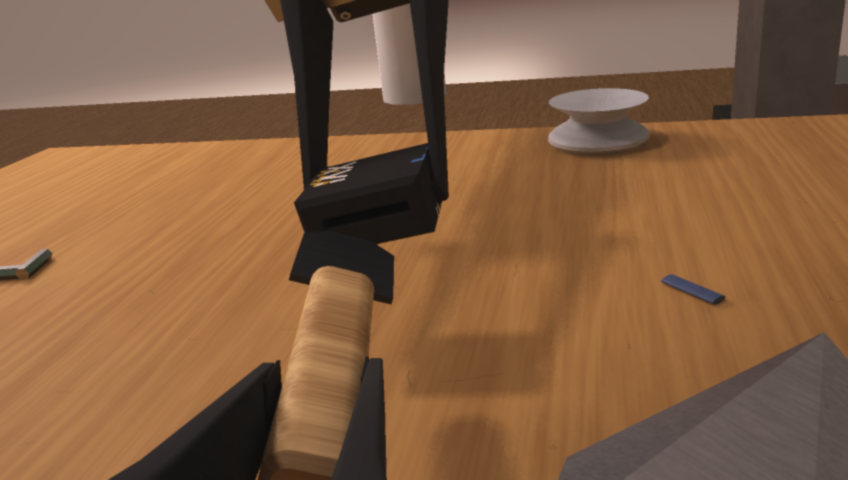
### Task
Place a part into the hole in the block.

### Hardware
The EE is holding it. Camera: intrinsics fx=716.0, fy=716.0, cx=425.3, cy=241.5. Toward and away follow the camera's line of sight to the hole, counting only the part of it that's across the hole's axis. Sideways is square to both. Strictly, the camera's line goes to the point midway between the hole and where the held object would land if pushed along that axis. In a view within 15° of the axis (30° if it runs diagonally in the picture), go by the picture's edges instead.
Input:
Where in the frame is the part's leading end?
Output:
(350,237)
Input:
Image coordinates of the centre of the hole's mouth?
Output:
(365,215)
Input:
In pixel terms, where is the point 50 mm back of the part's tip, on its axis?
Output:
(336,315)
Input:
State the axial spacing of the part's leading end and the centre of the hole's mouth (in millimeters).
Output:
12 mm
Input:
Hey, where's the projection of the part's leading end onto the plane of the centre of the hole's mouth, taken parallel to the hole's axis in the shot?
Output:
(357,223)
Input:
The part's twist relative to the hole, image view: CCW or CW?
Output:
CW
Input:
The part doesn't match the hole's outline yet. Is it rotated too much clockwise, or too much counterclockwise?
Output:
It's rotated too much clockwise.
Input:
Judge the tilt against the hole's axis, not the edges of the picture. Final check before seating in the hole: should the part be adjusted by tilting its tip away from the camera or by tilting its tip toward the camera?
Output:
It should be adjusted by tilting its tip 4° toward the camera.
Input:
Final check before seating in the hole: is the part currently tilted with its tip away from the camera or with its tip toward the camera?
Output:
It is tilted with its tip 4° away from the camera.
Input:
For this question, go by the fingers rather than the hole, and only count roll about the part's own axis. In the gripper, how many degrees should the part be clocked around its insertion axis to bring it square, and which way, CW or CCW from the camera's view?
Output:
18° CCW
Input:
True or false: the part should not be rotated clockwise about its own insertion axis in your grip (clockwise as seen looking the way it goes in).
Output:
True
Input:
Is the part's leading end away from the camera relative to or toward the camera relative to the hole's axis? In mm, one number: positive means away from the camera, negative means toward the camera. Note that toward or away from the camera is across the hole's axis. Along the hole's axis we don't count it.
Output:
4
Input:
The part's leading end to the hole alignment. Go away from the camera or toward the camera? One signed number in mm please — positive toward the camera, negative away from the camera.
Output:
4
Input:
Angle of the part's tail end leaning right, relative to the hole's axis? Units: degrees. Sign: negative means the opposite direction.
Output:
7
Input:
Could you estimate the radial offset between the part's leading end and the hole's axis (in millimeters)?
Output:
4 mm
